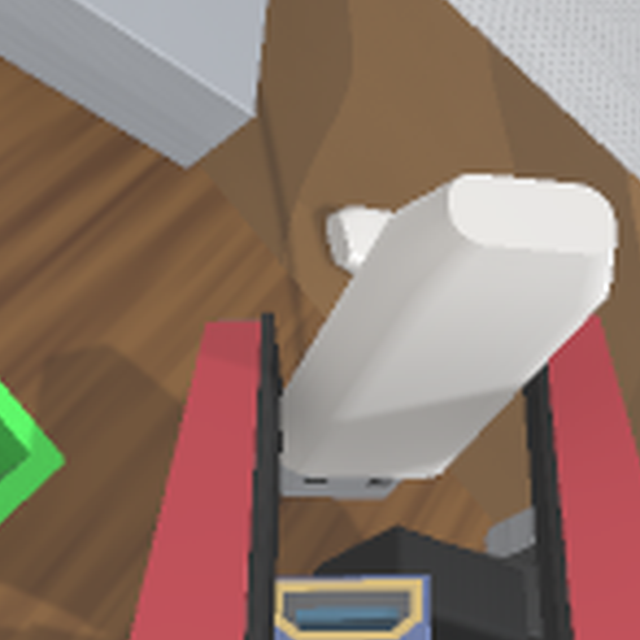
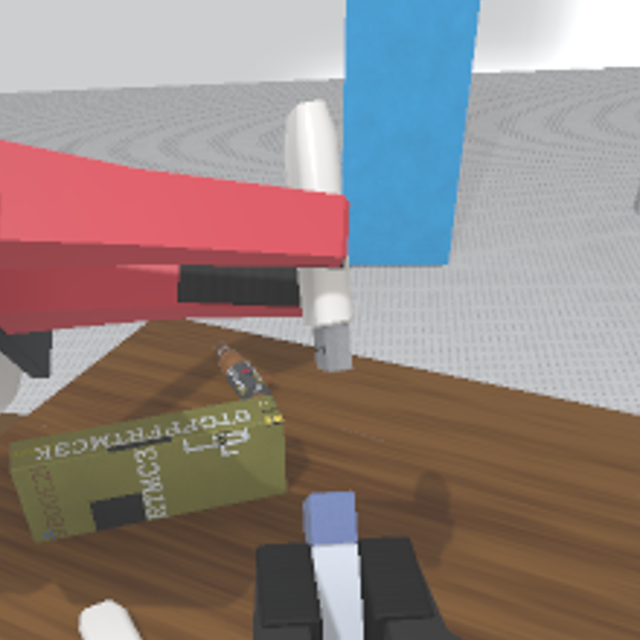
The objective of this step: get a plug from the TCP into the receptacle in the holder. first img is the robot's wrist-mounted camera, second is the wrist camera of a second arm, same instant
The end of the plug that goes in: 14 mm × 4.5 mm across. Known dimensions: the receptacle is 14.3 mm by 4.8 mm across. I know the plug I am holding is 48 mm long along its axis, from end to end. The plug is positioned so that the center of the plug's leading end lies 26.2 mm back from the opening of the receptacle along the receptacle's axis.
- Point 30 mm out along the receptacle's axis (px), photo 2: (317, 350)
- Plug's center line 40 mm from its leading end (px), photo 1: (490, 269)
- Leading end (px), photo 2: (333, 368)
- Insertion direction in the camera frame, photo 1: [0.01, 0.48, 0.88]
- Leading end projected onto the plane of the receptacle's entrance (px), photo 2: (341, 495)
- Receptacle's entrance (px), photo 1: (346, 610)
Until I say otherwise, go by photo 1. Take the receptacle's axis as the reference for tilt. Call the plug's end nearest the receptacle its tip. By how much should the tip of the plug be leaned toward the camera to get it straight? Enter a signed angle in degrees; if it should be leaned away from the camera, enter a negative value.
7°
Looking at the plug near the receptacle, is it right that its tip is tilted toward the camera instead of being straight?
No
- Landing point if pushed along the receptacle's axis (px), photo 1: (344, 585)
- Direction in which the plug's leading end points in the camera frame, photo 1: [-0.32, 0.38, 0.87]
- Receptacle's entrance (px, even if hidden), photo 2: (326, 496)
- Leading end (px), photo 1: (331, 476)
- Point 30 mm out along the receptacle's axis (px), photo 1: (332, 485)
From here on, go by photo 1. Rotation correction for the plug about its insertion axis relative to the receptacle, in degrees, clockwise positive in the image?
+6
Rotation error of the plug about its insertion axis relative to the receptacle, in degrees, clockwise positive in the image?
-6
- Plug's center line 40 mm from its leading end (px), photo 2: (310, 154)
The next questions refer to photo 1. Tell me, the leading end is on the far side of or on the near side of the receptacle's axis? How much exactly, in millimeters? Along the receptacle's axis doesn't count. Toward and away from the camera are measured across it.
Far side, 3.0 mm
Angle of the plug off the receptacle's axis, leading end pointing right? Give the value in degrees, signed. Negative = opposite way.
-19
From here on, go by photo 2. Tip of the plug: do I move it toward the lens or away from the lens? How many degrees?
Toward the lens, 20°
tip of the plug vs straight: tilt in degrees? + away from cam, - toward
+20°
